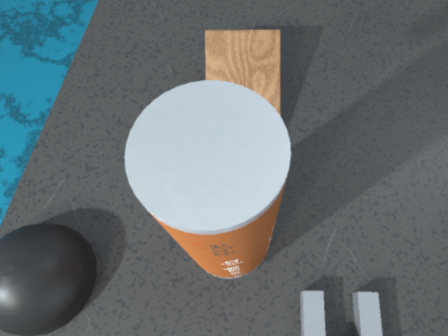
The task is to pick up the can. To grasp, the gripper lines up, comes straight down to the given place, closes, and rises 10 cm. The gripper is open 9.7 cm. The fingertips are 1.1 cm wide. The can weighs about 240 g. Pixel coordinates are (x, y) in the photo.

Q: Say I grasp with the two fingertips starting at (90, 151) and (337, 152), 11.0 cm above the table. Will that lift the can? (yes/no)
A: yes
